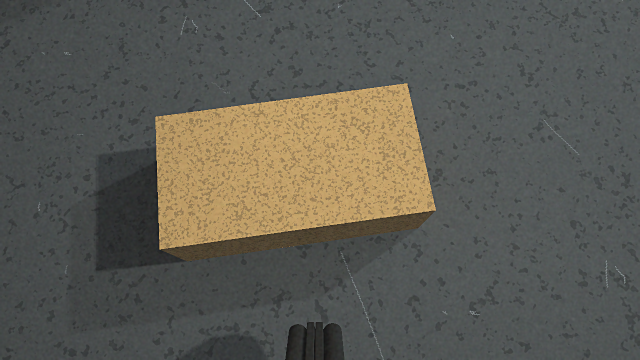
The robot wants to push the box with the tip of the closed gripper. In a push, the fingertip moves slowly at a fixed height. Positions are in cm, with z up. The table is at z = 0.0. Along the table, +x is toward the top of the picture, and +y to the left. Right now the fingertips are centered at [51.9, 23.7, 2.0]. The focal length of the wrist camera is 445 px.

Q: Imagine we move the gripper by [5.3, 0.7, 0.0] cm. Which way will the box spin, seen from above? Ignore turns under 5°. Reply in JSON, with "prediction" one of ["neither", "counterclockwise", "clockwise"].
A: {"prediction": "neither"}

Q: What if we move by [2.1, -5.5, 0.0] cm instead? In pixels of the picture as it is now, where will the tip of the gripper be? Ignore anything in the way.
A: [498, 283]

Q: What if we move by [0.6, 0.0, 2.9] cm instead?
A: [313, 336]

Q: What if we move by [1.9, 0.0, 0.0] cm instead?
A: [316, 288]
